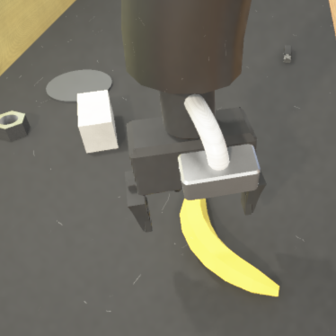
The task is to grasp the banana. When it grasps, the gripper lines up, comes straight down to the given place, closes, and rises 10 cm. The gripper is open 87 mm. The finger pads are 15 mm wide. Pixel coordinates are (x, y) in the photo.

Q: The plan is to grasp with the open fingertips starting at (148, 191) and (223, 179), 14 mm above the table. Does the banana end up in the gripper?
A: No.
